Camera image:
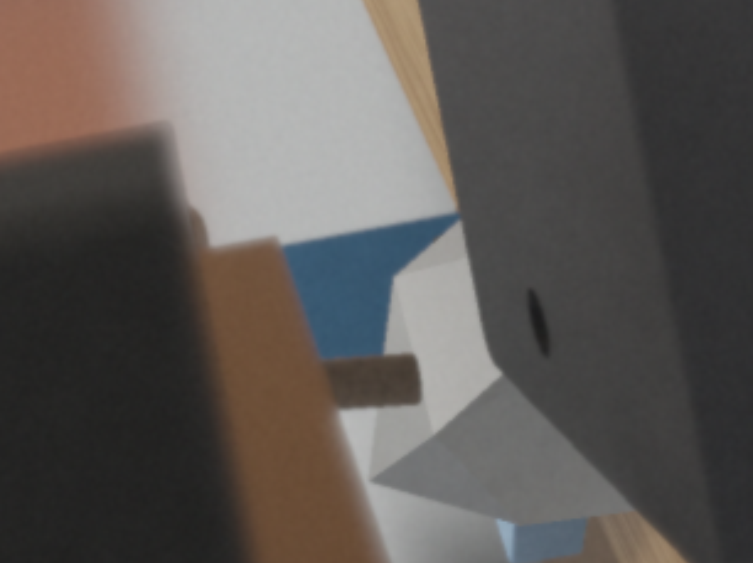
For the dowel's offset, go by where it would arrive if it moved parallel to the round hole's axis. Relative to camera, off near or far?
Far

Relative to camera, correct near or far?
Near

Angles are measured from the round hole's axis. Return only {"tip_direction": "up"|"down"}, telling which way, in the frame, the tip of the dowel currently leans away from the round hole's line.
{"tip_direction": "down"}

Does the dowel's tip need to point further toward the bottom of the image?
No

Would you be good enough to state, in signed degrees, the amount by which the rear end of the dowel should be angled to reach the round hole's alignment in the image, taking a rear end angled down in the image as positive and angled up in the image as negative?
+6°

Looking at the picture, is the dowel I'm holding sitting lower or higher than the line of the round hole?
lower

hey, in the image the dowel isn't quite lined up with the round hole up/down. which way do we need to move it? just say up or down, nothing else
up

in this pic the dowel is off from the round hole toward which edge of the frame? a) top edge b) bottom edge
b
